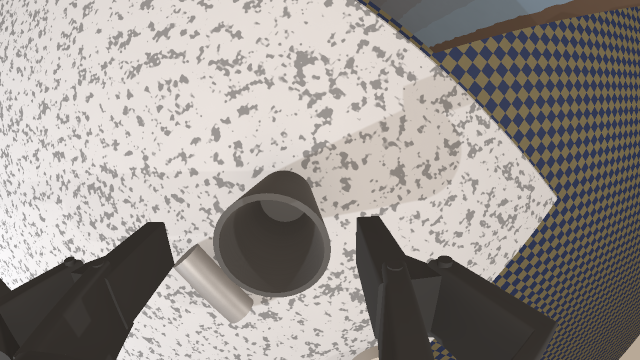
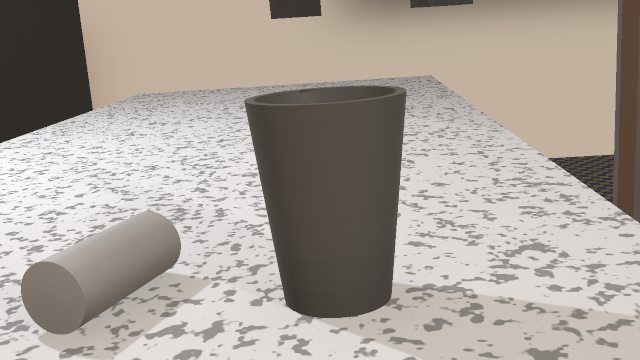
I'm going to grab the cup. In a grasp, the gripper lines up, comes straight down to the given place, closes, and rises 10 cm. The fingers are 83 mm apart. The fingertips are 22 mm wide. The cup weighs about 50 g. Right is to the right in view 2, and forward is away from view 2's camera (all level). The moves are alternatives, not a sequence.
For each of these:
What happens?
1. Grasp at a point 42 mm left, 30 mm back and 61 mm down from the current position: It slips out as the fingers close.
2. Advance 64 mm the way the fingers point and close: It's held firmly, and lifts cleanly.
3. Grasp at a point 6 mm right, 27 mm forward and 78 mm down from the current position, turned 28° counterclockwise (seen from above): It slips out as the fingers close.
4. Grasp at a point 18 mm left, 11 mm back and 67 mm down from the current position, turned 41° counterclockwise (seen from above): It's held firmly, and lifts cleanly.
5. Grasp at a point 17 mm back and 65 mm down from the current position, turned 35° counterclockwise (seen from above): A finger hits the cup on the way in.
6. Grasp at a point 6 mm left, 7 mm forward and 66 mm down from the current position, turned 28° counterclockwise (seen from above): It's held firmly, and lifts cleanly.
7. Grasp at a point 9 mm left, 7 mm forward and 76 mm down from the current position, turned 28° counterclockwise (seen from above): It's held firmly, and lifts cleanly.
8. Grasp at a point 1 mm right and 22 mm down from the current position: The fingers miss it, and close on air.
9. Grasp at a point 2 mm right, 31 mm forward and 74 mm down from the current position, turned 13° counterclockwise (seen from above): A finger catches its edge, and pushes it aside.
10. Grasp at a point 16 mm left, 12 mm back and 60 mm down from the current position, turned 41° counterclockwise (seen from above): It's held firmly, and lifts cleanly.
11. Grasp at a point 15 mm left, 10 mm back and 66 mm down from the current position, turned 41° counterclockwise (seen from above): It's held firmly, and lifts cleanly.
